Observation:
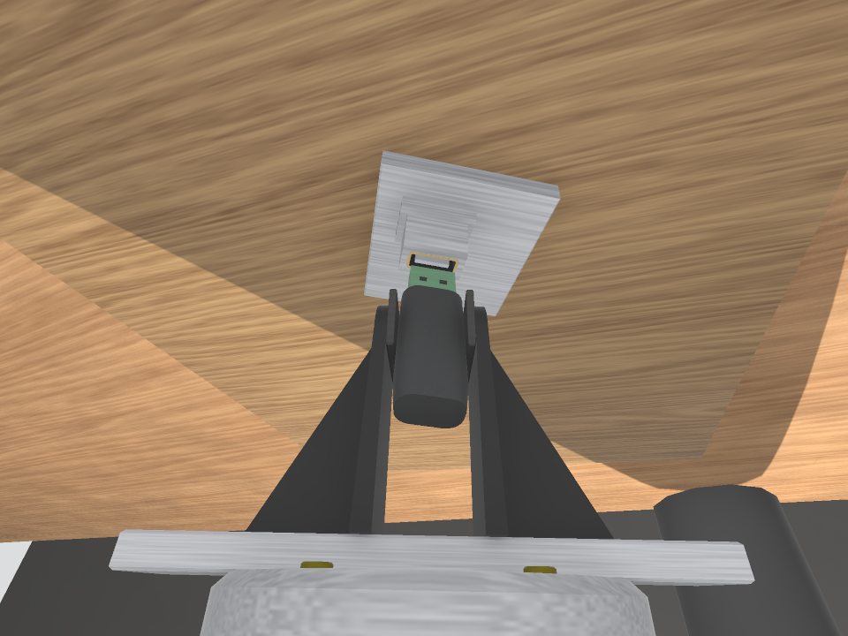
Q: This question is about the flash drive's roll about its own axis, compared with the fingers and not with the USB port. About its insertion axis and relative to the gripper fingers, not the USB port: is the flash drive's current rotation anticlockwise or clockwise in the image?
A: clockwise
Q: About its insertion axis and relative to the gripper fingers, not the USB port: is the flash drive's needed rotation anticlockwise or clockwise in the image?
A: anticlockwise
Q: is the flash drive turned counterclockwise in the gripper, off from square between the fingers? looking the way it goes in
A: no
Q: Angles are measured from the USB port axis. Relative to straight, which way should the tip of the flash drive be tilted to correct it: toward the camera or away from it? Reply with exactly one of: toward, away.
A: toward
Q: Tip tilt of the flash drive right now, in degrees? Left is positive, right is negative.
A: +2°
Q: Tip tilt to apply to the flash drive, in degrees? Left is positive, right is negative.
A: -2°
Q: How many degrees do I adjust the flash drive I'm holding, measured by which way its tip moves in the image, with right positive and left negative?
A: 2°
